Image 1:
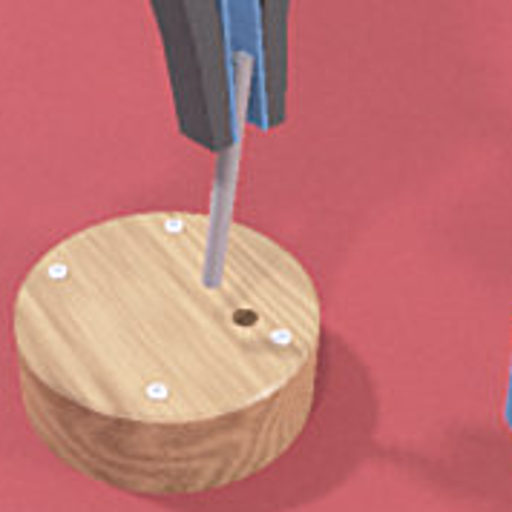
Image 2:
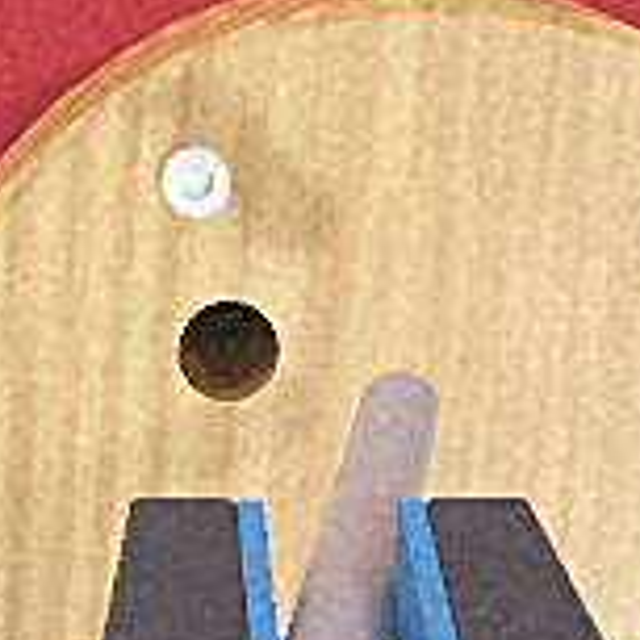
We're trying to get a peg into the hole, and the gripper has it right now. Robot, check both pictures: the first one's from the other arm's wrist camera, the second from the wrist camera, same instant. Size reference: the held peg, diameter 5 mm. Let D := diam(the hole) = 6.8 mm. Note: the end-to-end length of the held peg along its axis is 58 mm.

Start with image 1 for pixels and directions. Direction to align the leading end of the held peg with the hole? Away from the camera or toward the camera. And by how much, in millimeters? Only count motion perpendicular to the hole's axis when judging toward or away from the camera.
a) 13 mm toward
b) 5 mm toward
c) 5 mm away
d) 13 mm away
c
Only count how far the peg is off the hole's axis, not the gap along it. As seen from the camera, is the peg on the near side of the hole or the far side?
near
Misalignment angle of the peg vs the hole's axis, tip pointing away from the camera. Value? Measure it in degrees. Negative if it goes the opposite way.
-7
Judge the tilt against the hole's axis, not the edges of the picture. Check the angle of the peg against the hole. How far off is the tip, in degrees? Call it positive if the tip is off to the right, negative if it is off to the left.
-5°
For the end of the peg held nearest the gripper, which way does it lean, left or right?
right
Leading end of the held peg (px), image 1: (211, 282)
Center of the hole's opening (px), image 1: (244, 317)
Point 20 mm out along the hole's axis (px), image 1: (247, 255)
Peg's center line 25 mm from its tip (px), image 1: (223, 191)
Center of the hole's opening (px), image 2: (228, 351)
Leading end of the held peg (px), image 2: (399, 410)
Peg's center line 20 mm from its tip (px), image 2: (377, 494)
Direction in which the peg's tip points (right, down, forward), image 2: [0.15, -0.29, 0.94]
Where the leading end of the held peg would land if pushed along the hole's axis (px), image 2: (377, 363)
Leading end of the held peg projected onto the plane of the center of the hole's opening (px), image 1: (210, 331)
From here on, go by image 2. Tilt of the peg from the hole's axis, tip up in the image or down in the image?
Up
